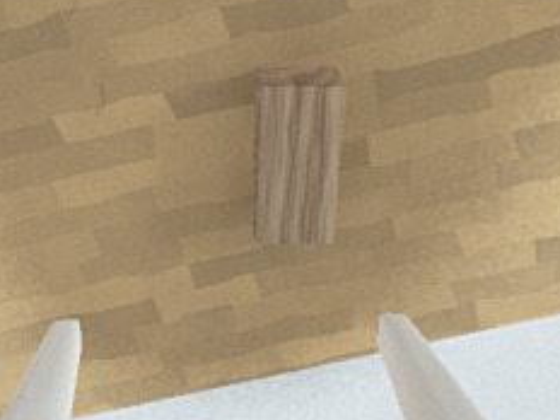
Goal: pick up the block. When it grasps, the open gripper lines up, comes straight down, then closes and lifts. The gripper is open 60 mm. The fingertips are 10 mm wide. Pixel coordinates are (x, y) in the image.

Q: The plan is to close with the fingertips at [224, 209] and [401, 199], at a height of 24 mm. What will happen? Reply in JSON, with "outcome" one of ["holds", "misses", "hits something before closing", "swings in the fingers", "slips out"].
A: {"outcome": "misses"}
